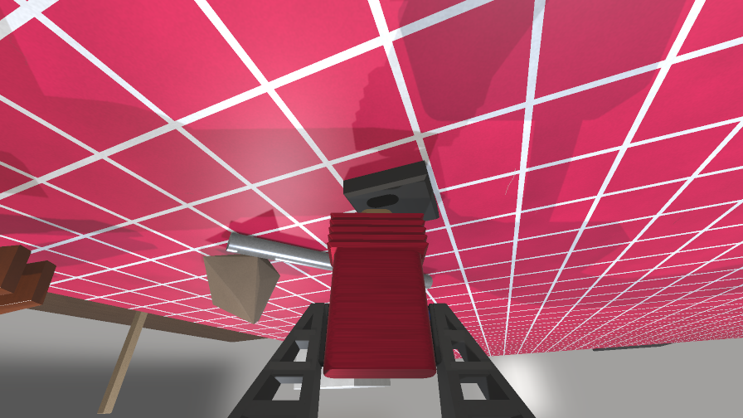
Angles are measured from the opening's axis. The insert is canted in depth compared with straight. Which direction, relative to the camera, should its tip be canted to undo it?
Toward the camera
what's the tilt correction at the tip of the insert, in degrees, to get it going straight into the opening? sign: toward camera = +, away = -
+9°
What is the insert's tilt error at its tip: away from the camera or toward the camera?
The tip is off by 9° away from the camera.
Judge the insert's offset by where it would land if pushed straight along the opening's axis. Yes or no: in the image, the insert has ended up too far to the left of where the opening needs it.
Yes
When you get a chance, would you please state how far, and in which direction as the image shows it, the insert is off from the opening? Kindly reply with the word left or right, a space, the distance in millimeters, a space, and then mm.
left 3.0 mm
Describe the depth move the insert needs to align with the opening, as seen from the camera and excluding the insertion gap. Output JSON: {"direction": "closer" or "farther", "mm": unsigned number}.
{"direction": "farther", "mm": 2.3}
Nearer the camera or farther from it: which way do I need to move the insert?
Farther from it.
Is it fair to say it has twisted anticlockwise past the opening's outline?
No
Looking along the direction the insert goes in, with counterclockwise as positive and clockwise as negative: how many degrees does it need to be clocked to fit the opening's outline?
20°
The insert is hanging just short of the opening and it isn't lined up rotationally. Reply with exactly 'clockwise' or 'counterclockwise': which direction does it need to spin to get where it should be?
counterclockwise
